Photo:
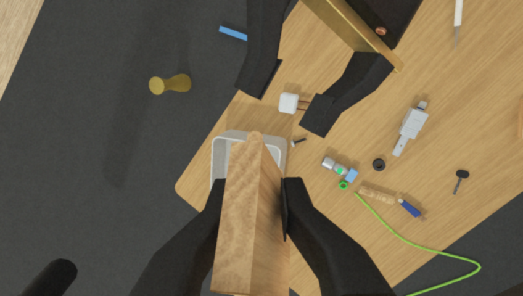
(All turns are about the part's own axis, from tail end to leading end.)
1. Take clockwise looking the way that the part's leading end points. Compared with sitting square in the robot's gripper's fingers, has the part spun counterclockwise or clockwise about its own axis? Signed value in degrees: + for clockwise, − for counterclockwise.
-17.3

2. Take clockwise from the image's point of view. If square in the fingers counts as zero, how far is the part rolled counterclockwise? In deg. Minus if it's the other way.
17.3

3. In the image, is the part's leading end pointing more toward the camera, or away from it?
Away
